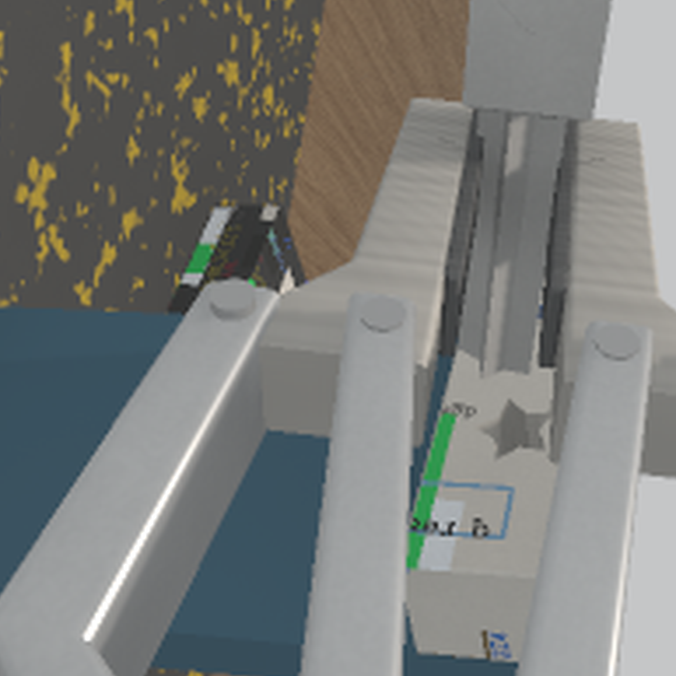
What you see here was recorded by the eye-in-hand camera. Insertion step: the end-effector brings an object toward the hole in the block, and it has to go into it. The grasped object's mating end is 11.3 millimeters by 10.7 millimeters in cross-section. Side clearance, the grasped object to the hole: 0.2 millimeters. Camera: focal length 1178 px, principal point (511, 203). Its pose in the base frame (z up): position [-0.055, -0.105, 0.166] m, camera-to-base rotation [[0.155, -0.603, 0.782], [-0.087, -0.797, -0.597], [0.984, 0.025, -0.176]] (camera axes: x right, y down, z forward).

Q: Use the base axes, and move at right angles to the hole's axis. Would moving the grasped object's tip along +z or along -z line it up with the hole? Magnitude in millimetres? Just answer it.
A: 2.7 mm +z
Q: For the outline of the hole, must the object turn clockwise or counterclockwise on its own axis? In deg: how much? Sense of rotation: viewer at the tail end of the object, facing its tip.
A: 5° clockwise
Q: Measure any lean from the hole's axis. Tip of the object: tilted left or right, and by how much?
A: Left by 10°
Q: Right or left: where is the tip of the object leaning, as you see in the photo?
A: left
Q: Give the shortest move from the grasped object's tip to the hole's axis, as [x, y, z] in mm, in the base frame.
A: [-5.8, 0.0, 2.7]
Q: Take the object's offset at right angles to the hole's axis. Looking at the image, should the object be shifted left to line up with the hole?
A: No
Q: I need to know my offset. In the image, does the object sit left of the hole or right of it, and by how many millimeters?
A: Left of it, 1.2 mm
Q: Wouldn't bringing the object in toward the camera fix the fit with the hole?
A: Yes
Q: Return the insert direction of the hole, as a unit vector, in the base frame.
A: [0.00, -1.00, 0.00]
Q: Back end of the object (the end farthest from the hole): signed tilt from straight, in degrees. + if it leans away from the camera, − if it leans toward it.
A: -3°
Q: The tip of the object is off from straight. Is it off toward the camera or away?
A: away
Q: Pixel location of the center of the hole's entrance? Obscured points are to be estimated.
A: (515, 429)
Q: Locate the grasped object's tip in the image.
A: (498, 356)
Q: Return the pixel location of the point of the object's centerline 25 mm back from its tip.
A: (513, 225)
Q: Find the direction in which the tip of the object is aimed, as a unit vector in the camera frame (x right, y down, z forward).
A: [-0.09, 0.77, 0.63]
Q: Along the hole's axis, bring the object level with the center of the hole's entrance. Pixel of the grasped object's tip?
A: (503, 399)
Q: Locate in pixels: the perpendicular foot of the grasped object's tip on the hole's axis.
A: (510, 385)
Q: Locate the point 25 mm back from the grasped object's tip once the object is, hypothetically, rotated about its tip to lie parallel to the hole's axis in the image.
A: (480, 221)
